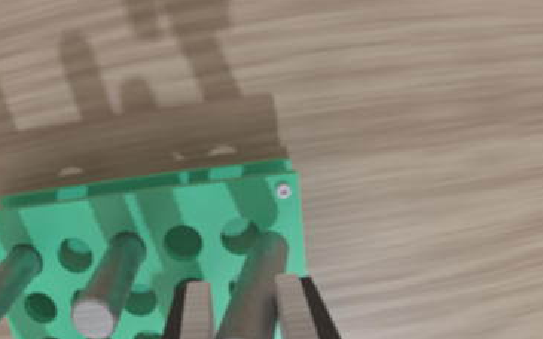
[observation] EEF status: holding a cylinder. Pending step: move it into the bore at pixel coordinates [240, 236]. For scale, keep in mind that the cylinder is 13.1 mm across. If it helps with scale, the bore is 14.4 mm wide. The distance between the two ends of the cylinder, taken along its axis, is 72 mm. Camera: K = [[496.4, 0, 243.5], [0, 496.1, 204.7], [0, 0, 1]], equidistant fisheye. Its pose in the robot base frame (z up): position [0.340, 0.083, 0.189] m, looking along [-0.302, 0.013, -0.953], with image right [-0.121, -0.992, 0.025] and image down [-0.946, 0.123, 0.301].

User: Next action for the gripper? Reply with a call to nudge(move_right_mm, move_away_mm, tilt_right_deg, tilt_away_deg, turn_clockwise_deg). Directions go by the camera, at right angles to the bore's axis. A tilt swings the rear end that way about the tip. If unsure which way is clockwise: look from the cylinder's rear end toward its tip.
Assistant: nudge(-9.5, -2.1, 9, 4, 0)

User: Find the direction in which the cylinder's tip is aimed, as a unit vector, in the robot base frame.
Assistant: [-0.06, -0.16, -0.99]

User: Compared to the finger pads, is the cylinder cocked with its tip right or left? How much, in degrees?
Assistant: 10 deg right

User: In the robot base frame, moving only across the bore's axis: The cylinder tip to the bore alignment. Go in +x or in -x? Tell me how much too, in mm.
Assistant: 2.1 mm +x

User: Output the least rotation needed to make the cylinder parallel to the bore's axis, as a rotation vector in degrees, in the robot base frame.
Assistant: [9, -4, 0]

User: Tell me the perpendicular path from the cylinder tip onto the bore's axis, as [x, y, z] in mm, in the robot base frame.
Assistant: [2.1, 9.5, 0.0]
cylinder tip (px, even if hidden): (269, 248)
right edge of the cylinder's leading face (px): (286, 247)
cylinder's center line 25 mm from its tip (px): (262, 277)
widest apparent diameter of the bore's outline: 41 px
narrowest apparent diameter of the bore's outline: 38 px
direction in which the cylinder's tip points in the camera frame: [0.14, -0.26, 0.96]
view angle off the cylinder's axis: 21 deg
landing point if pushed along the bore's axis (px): (268, 238)
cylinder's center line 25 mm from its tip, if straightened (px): (276, 281)
